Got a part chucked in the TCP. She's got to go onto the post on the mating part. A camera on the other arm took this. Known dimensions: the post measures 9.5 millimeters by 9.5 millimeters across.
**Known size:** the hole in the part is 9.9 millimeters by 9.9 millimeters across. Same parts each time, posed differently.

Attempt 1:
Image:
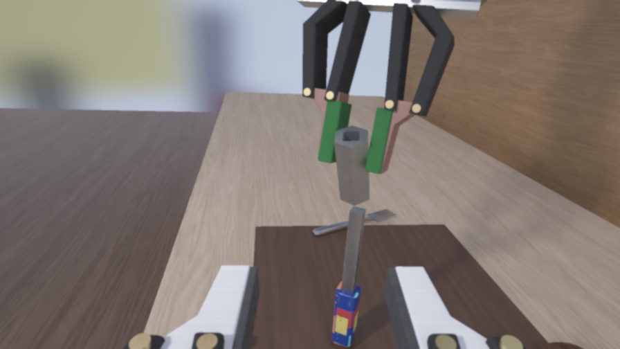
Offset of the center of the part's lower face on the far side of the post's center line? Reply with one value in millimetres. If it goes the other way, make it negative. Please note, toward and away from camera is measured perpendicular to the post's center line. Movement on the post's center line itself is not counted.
-4.3
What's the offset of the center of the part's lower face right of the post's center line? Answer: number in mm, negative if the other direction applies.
-3.0
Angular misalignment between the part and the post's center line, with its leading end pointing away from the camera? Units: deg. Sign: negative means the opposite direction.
20
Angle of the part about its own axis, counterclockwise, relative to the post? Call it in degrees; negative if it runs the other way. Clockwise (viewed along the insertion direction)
16
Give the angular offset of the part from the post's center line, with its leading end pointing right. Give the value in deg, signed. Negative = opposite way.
7
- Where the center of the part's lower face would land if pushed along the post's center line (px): (353, 212)
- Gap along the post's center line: 14.0 mm

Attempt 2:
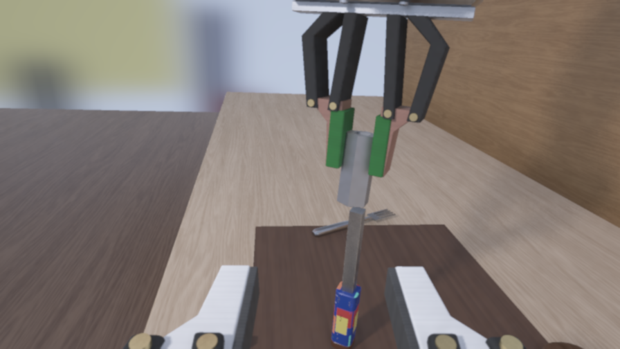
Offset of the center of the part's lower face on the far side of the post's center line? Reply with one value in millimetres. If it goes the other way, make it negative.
-1.6
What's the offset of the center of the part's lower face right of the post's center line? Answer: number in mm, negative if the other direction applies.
-4.2
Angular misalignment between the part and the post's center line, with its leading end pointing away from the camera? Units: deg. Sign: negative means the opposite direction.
-5
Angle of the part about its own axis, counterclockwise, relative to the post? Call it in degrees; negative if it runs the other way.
0
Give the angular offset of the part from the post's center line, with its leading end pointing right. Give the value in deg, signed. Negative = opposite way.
-2
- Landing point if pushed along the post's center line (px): (351, 210)
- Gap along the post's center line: 6.6 mm

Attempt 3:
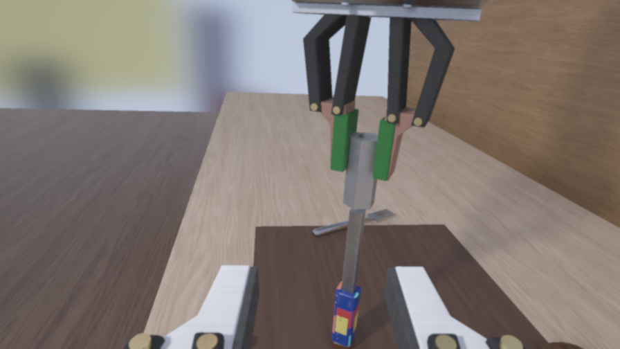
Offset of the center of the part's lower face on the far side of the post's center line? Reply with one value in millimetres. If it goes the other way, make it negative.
0.0
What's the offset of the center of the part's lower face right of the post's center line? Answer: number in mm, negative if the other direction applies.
0.0
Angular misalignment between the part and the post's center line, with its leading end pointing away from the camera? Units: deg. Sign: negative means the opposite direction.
0
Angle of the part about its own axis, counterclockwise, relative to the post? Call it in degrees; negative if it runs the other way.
0
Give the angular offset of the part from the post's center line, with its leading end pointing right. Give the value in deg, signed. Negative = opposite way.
0
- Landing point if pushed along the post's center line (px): (357, 210)
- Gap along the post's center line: 5.5 mm

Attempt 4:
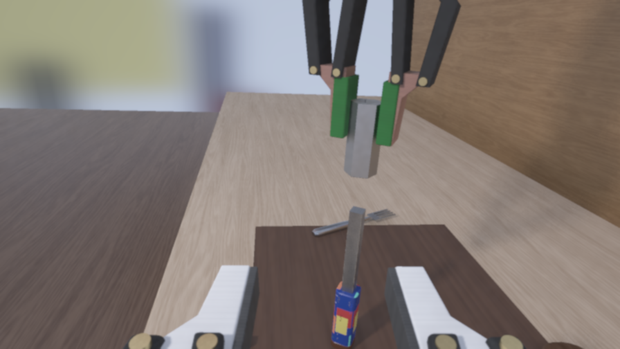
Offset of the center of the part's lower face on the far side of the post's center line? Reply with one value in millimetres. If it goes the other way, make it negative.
1.7
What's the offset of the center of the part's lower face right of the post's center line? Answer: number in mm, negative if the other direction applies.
-1.3
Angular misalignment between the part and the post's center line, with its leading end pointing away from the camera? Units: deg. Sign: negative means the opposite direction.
0
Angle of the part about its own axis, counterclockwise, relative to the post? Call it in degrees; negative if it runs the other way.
-17
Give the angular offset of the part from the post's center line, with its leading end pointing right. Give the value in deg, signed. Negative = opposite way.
0
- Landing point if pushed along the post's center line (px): (356, 208)
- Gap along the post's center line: 27.5 mm

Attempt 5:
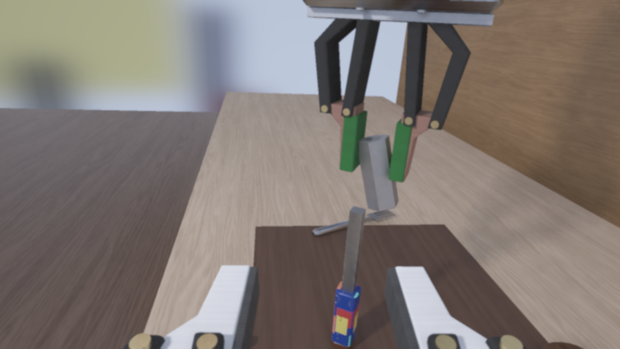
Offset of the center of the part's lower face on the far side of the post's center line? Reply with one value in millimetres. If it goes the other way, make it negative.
4.1
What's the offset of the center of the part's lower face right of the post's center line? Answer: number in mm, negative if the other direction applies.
17.1
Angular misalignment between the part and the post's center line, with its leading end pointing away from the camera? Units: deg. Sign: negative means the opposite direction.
-3
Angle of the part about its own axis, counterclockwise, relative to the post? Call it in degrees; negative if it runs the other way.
0
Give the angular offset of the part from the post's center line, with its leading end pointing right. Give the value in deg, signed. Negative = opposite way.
16
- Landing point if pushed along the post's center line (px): (382, 210)
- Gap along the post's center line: 4.6 mm

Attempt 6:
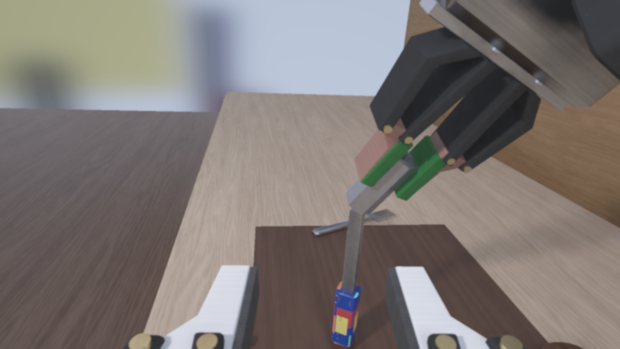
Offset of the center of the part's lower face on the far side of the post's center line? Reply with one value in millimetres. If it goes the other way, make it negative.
-1.5
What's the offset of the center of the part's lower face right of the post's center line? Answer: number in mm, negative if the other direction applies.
-0.4
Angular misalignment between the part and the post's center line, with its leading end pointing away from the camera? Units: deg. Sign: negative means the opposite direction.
13
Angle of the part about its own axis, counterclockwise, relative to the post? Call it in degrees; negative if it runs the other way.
36
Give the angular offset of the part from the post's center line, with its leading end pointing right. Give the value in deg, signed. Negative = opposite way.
-31
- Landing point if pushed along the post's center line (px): (357, 211)
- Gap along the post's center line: 6.0 mm

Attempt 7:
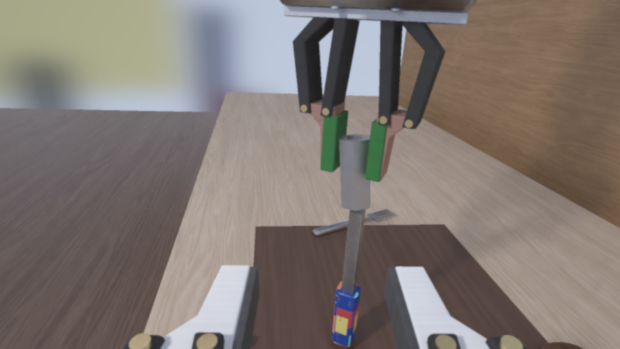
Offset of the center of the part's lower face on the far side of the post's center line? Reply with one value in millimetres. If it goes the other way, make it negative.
0.8
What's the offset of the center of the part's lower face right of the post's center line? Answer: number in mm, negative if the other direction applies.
-1.7
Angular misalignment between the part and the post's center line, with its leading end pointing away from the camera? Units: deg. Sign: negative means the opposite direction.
-2
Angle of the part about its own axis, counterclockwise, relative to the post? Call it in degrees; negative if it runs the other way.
13
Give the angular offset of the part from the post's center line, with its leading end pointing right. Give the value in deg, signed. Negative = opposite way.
7
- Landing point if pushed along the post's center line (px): (355, 209)
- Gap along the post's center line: 3.7 mm
